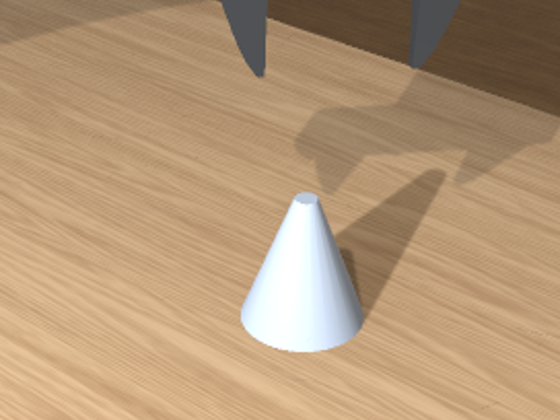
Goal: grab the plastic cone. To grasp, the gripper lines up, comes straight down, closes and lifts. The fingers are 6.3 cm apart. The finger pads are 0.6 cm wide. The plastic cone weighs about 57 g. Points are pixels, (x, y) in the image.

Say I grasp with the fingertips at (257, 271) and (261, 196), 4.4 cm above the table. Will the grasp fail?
Yes.
